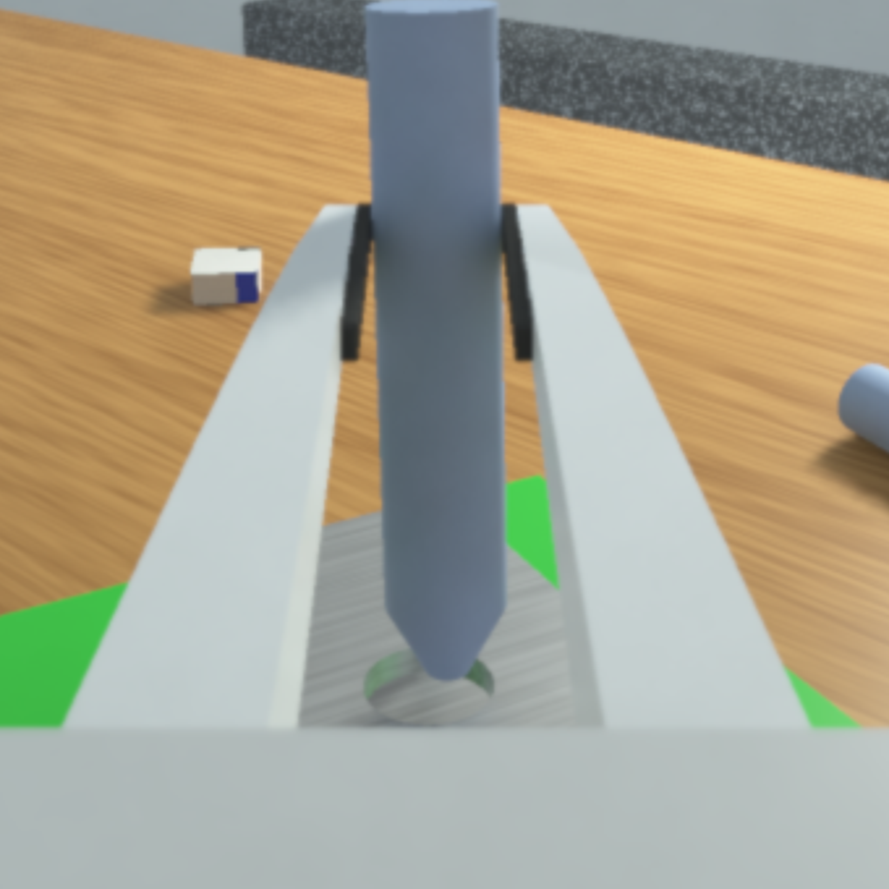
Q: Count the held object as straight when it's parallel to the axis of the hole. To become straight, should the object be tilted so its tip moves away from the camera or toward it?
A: It should be tilted so its tip moves away from the camera.
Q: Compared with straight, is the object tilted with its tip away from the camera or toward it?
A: It's tilted with its tip toward the camera.
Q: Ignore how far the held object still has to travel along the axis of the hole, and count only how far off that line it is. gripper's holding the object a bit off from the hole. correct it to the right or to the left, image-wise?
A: to the left
